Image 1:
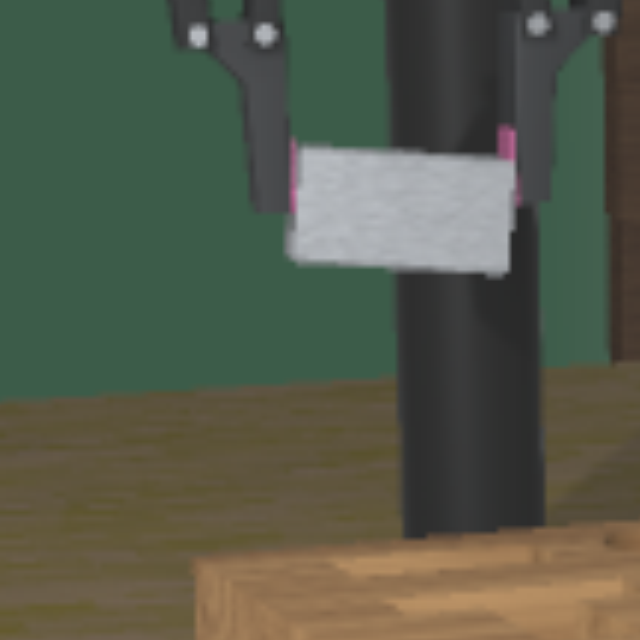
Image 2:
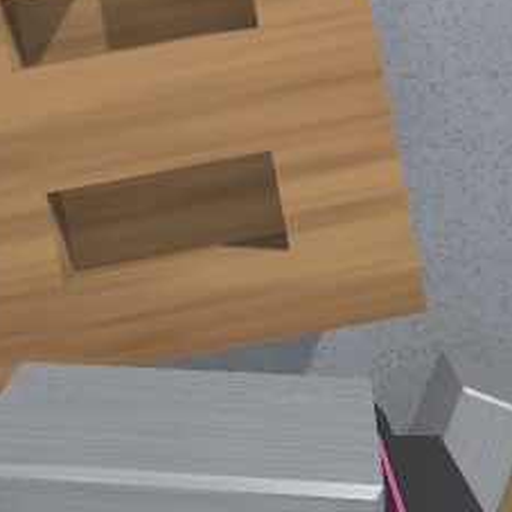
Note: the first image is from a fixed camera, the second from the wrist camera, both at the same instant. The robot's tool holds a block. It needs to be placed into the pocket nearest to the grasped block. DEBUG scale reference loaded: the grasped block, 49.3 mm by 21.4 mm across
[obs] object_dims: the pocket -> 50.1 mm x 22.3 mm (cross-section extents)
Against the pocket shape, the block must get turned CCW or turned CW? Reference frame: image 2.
CCW

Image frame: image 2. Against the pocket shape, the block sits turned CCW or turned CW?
CW

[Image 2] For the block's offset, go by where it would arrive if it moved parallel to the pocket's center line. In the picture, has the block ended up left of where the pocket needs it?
No

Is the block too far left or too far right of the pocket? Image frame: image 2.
right

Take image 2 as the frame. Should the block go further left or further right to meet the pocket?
left

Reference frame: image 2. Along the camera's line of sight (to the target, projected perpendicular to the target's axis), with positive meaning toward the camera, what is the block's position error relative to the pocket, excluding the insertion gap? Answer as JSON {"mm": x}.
{"mm": -10.5}

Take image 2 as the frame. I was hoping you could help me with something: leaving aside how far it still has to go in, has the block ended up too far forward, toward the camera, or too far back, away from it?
back

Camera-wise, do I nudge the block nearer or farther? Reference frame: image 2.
nearer

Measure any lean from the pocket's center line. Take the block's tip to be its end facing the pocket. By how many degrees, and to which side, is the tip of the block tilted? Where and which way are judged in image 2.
5.6° to the right
